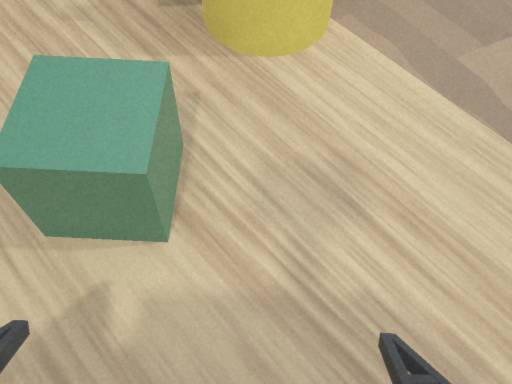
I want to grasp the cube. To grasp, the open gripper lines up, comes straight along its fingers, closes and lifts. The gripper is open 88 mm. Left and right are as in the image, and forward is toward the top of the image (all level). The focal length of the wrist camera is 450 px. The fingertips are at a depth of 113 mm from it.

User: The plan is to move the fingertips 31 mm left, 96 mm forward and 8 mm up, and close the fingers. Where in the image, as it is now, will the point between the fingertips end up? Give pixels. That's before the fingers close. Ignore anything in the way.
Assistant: (131, 45)

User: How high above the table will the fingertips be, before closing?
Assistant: 55 mm

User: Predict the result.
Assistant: The fingers miss it, and close on air.

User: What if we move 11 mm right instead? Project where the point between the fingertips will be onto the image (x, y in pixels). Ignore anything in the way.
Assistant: (247, 333)

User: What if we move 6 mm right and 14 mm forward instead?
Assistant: (231, 281)

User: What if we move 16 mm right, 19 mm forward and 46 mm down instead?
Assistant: (260, 313)

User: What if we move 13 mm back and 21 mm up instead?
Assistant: (193, 371)

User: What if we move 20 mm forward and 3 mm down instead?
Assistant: (209, 264)
